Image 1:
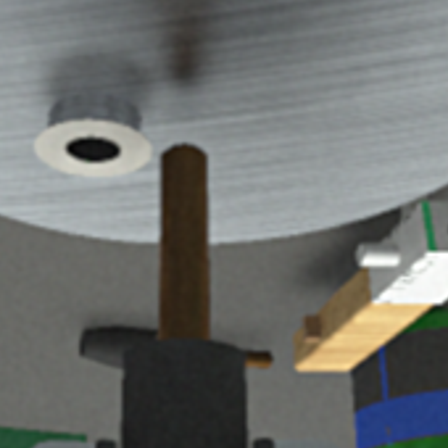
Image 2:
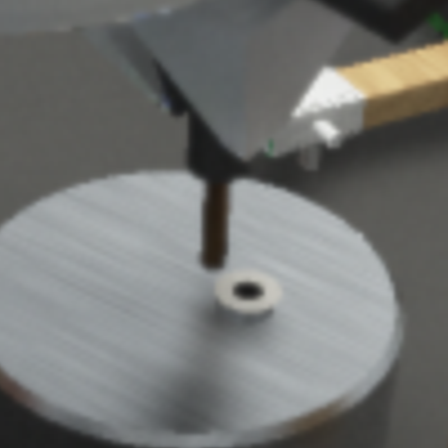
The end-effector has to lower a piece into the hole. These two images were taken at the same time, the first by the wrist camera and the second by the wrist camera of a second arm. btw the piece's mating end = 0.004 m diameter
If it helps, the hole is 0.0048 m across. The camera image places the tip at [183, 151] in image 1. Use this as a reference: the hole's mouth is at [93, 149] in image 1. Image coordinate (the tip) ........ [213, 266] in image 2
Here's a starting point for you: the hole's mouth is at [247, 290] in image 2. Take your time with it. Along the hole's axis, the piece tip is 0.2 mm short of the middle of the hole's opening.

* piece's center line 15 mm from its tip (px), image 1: [184, 320]
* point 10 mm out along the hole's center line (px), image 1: [87, 259]
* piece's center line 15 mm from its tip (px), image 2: [217, 183]
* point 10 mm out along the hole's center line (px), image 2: [252, 235]
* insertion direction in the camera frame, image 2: [-0.05, 0.72, 0.69]
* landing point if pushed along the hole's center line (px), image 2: [213, 266]
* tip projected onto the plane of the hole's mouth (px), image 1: [183, 149]
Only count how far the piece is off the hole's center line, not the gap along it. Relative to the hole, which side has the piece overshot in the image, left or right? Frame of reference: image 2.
Left
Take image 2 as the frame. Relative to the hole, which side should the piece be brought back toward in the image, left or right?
Right
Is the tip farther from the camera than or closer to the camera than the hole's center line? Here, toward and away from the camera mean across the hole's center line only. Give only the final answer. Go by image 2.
farther
